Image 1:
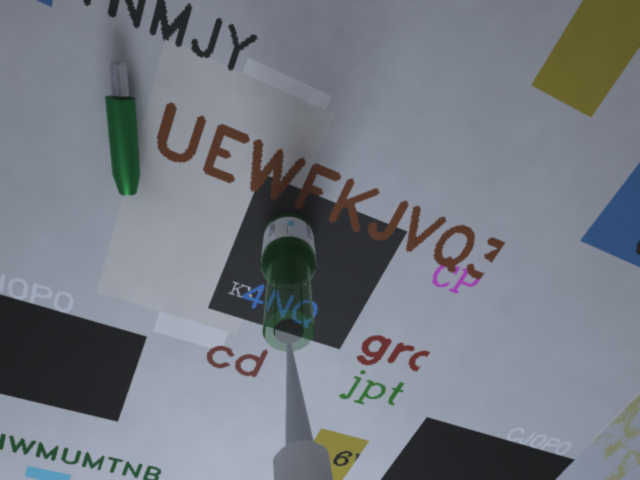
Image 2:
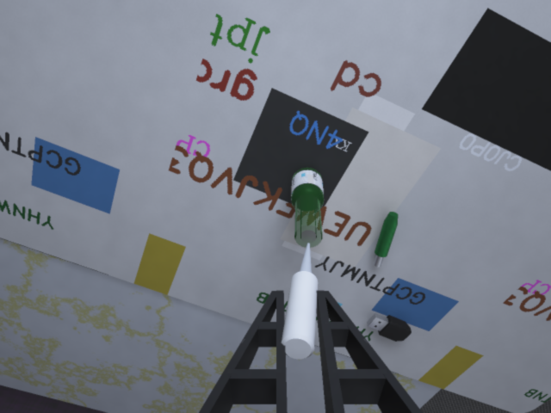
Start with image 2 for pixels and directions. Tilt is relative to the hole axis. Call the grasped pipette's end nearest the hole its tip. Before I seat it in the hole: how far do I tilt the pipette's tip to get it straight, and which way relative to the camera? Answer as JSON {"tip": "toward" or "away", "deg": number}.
{"tip": "toward", "deg": 6.4}

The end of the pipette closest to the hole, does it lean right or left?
It leans right.

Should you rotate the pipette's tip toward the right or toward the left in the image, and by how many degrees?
Toward the left, 3.9°

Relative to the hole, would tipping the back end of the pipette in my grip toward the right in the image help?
Yes
